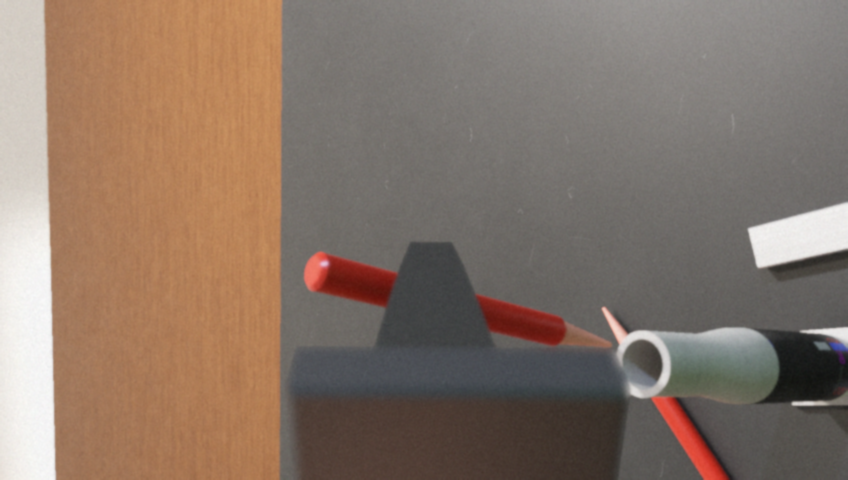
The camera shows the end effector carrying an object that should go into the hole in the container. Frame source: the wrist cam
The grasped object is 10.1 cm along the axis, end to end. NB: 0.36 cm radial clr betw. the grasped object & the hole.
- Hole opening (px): [641, 364]
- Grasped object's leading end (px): [609, 344]
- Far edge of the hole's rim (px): [621, 363]
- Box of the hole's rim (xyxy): [621, 338, 663, 389]
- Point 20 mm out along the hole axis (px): [593, 363]
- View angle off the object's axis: 38°
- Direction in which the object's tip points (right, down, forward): [0.77, 0.24, 0.60]
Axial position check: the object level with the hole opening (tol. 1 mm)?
Yes
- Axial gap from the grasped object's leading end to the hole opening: 0.02 cm
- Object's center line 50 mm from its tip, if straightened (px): [479, 339]
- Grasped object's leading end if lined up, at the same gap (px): [641, 364]
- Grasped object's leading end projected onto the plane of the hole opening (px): [610, 344]
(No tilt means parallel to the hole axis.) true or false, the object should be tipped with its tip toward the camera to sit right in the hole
true
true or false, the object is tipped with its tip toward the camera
false
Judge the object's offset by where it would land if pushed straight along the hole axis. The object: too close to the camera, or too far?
Too far
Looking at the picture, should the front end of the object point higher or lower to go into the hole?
higher
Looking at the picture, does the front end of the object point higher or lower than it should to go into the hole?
lower
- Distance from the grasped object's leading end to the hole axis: 1.22 cm
